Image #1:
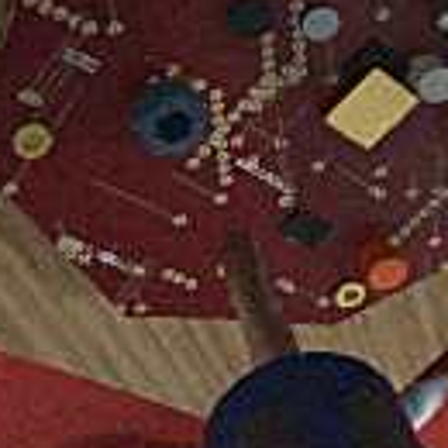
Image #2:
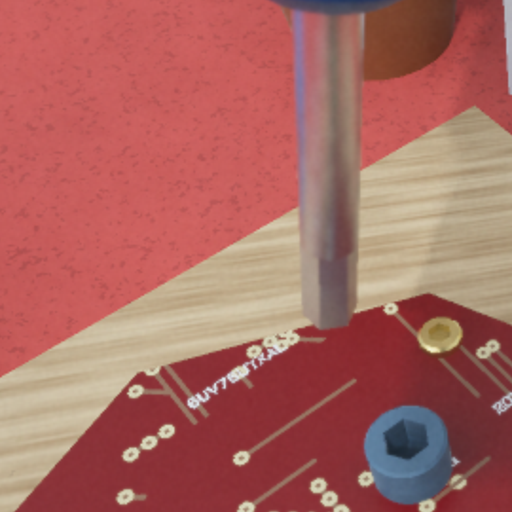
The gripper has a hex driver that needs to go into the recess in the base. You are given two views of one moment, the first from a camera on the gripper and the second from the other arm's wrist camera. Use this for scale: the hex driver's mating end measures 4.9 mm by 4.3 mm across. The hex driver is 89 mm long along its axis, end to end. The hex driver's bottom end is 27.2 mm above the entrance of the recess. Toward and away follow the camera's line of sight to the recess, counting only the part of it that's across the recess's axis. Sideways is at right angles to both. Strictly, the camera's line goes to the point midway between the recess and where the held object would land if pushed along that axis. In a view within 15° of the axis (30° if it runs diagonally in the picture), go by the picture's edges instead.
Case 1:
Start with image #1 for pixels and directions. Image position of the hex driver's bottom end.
(236, 245)
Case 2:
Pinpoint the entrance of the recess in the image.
(174, 127)
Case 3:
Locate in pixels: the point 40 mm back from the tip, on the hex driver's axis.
(302, 434)
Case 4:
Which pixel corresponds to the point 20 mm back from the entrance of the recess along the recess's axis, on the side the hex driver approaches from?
(204, 196)
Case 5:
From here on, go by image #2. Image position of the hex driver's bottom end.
(329, 312)
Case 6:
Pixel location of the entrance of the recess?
(405, 439)
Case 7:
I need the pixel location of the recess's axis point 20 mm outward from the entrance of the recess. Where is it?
(381, 340)
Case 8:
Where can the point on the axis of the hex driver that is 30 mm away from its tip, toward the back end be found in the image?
(328, 51)
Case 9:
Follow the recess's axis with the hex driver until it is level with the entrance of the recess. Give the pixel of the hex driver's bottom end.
(372, 453)
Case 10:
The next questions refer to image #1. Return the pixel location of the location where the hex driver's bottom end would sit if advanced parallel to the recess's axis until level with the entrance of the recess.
(192, 144)
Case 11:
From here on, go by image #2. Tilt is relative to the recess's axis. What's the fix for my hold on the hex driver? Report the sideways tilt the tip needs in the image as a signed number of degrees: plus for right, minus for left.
10°
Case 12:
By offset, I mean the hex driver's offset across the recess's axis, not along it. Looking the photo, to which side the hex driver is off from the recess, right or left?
Left
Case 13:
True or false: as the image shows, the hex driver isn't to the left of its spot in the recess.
False
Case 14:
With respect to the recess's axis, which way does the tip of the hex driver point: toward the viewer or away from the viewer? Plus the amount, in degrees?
0°
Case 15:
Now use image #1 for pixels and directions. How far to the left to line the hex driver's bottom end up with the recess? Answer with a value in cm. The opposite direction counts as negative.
0.1
